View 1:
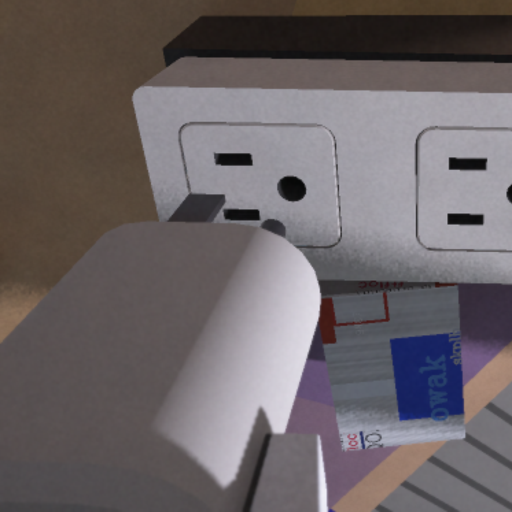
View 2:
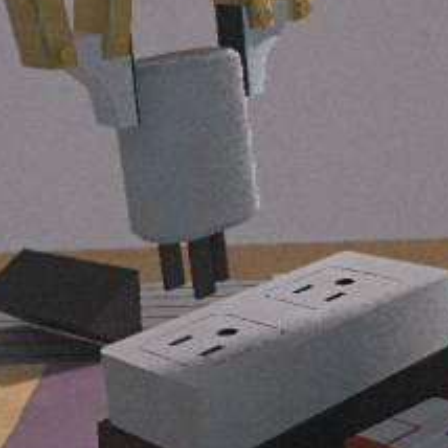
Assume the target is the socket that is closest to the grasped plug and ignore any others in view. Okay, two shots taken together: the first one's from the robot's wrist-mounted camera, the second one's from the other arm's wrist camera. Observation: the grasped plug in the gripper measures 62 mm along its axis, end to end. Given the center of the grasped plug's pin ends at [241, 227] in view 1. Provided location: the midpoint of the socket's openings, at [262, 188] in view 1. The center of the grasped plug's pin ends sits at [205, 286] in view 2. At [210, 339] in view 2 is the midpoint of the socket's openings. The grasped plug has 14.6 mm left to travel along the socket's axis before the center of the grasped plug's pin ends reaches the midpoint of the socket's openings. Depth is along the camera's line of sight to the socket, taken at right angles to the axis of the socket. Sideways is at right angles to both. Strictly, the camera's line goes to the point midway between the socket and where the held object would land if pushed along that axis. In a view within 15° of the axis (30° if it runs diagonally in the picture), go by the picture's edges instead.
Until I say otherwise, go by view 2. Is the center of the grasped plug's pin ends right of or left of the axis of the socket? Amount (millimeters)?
Right, 0.3 mm
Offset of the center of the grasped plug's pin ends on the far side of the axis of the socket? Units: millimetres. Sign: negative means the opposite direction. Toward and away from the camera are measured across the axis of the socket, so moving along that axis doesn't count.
-0.4
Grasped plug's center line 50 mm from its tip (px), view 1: [103, 464]
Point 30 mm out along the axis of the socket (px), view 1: [212, 275]
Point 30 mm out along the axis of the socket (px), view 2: [196, 229]
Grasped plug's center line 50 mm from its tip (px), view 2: [180, 101]
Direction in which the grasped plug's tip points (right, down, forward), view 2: [0.13, 0.99, 0.10]
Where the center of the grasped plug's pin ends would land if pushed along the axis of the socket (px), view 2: [212, 339]
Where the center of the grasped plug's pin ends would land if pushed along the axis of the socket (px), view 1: [263, 190]
